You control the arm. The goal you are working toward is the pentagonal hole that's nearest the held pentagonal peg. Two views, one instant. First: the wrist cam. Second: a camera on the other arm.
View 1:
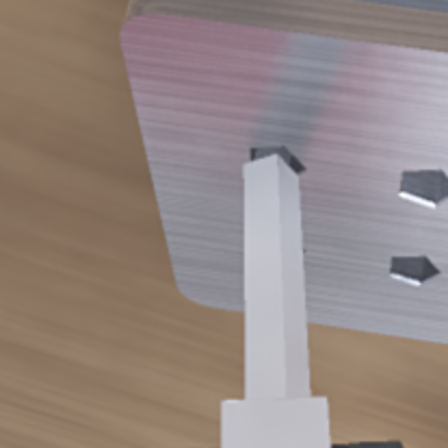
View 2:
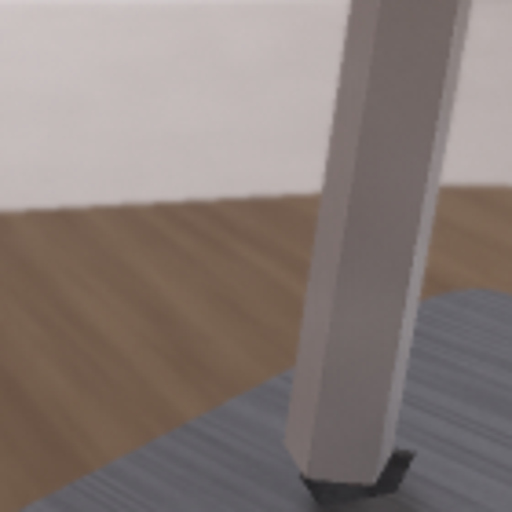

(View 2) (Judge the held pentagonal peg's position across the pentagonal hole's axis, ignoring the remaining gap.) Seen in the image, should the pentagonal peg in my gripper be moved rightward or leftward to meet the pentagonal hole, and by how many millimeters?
Rightward, 1 mm
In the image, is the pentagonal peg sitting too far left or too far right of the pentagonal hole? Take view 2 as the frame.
Left
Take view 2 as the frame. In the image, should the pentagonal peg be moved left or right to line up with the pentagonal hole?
Right
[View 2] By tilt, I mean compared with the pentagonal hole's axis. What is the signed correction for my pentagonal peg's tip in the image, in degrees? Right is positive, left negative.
20°
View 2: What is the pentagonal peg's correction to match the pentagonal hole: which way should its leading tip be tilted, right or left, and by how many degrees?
Right, 20 degrees
